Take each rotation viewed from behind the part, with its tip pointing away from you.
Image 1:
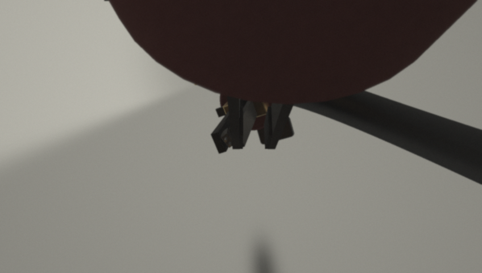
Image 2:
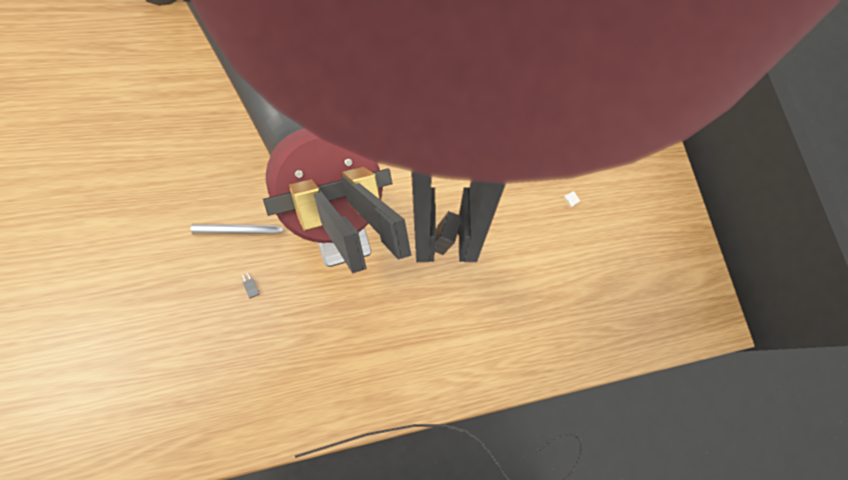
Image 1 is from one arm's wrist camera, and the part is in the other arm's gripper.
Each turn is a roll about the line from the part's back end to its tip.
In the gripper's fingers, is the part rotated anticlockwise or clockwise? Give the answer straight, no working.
Clockwise
